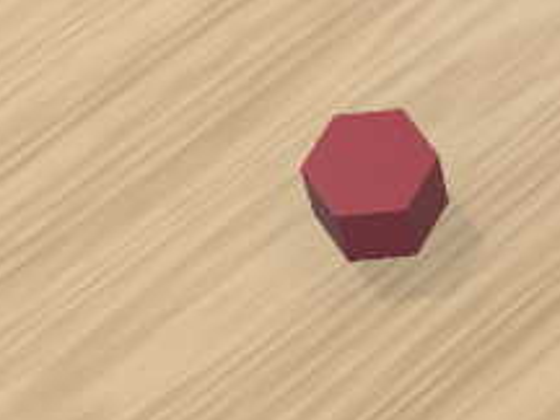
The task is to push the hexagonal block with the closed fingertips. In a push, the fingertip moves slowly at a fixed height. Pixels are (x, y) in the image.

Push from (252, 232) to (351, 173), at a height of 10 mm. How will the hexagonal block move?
It slides, and turns clockwise by about 30° (seen from above).
